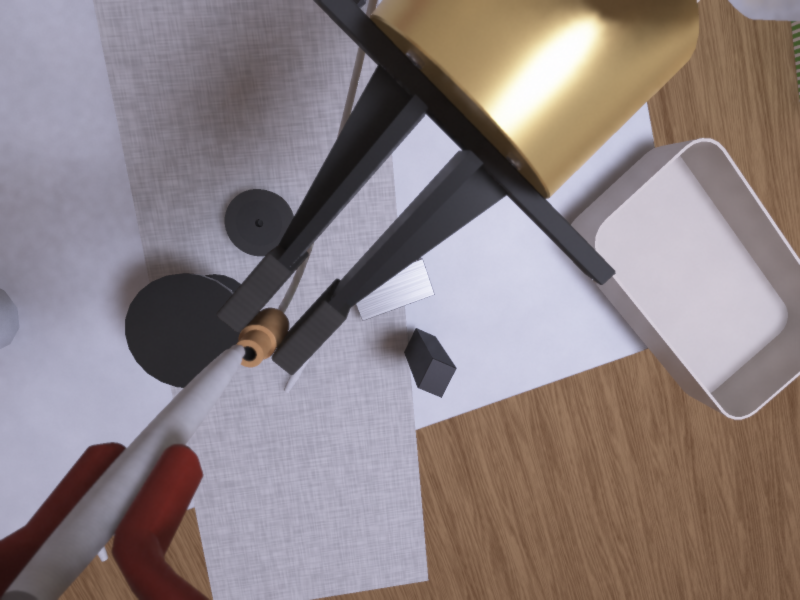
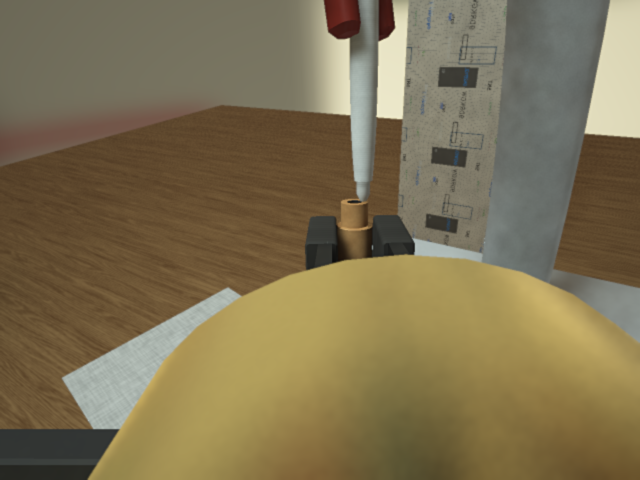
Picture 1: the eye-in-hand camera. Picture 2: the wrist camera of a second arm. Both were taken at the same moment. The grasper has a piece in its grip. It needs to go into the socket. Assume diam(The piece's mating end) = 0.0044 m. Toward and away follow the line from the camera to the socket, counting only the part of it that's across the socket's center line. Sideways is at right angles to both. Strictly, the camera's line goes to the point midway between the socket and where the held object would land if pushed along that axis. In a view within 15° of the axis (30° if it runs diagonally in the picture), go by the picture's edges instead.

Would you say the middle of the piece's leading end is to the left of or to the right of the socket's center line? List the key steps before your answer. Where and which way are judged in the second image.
Leading end at (363, 201), socket at (354, 201)
Gap along the axis ≈ 0.2 mm
Pushed straight in, it lands at (363, 201)
Its miss has a component of 8.8 px right
Scale that way ≈ 3.06 px/mm
Offset = 8.8 / 3.06 = 2.9 mm
So: right
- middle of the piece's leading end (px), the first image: (240, 347)
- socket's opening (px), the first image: (248, 353)
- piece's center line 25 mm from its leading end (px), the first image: (203, 391)
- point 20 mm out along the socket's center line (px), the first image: (221, 387)
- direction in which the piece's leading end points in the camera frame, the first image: [0.04, -0.33, 0.94]
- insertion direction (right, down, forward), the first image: [0.04, -0.32, 0.95]
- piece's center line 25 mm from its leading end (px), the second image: (363, 121)
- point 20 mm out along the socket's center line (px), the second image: (354, 139)
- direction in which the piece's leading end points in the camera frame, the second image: [0.03, 0.95, 0.31]
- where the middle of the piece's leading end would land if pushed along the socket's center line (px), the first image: (240, 347)
